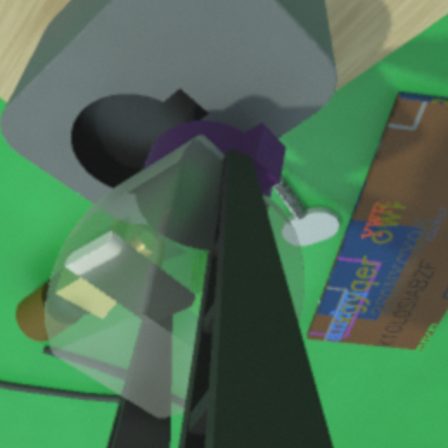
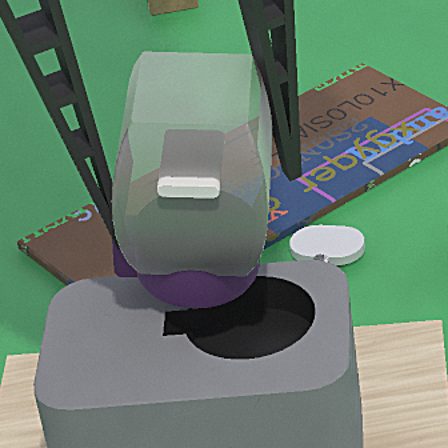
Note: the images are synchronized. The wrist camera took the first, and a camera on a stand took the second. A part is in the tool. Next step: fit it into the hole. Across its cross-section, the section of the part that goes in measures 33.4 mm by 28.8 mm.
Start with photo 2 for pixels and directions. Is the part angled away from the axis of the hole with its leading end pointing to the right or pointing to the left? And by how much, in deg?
6.2° left

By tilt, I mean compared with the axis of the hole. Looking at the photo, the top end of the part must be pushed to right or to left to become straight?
left

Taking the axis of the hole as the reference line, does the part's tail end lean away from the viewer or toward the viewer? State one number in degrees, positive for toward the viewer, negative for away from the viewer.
5.3

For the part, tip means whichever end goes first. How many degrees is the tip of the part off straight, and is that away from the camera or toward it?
5.3°, away from the camera

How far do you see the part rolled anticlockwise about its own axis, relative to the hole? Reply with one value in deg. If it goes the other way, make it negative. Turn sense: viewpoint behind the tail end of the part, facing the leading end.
-1.2

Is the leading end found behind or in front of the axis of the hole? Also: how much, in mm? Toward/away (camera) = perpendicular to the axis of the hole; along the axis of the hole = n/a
14.9 mm behind

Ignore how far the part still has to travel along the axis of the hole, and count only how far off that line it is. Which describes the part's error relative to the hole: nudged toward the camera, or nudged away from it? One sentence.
It's nudged away from the camera.

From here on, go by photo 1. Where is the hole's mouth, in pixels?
[136, 147]

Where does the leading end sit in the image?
[212, 168]

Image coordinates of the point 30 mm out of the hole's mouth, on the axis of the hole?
[113, 243]

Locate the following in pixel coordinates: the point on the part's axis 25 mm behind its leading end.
[187, 251]

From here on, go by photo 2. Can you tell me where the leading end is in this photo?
[197, 268]

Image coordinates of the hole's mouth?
[249, 316]

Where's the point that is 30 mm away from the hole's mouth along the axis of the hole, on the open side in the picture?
[233, 209]

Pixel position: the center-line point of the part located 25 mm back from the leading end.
[195, 185]

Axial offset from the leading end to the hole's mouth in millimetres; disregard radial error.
4.8 mm

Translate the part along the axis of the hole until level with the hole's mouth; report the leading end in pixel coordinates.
[200, 285]

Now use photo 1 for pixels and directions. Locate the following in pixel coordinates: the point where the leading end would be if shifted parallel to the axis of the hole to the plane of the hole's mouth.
[213, 154]
